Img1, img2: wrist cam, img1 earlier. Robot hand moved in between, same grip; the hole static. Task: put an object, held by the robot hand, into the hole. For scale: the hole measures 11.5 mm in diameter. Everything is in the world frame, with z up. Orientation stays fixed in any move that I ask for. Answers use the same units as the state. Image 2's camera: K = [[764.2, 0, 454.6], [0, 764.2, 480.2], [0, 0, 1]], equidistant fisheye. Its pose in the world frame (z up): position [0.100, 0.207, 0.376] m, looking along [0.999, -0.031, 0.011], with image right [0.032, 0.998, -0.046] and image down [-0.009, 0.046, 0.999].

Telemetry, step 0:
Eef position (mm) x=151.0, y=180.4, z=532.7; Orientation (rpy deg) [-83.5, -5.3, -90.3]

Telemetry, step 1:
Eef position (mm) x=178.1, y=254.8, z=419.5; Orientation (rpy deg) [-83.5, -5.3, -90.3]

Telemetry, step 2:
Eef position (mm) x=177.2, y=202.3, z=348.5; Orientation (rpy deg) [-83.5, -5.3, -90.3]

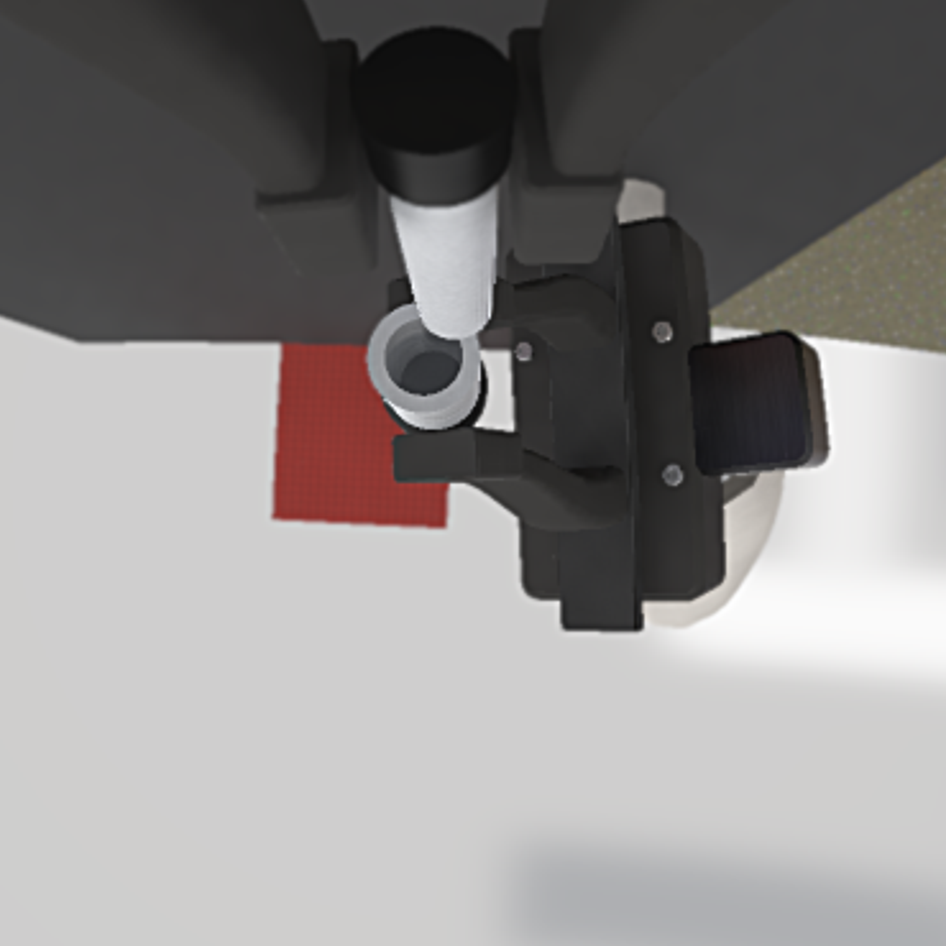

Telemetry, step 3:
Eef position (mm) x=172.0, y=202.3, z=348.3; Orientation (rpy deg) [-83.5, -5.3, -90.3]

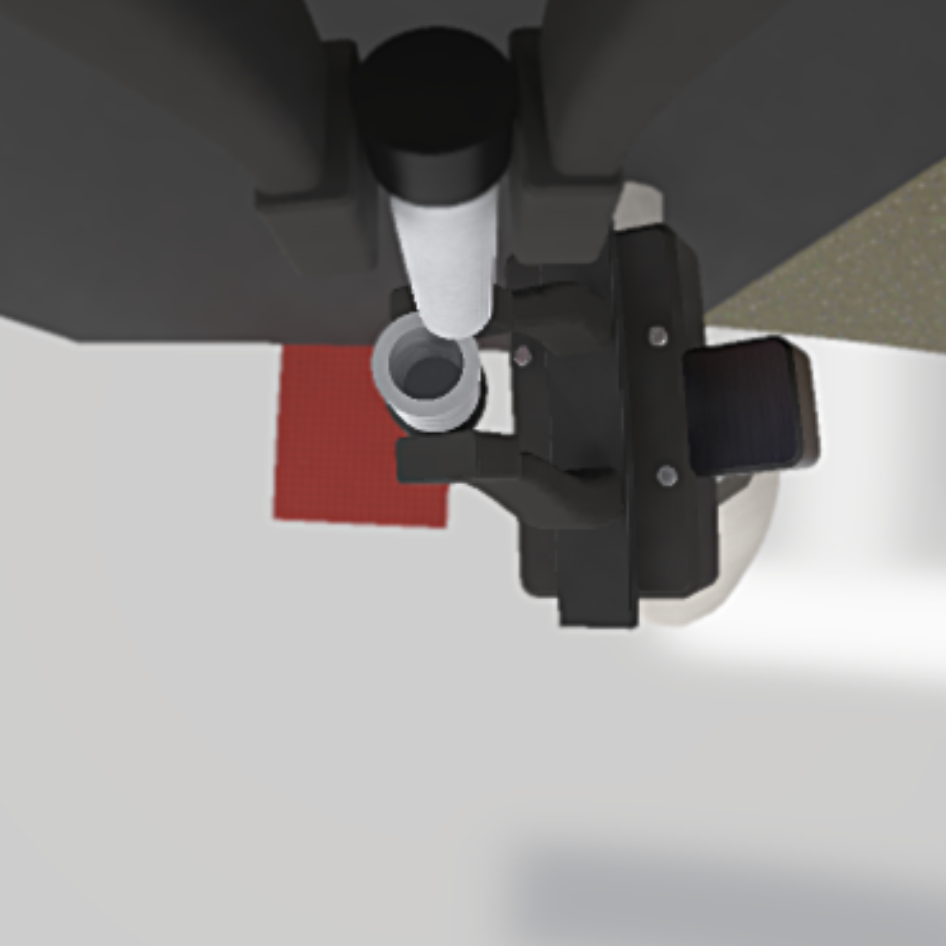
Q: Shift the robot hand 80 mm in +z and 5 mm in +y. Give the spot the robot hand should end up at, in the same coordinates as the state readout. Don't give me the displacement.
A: x=172.0, y=207.3, z=428.3
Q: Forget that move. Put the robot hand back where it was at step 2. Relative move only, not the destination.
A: x=5.2, y=0.0, z=0.2
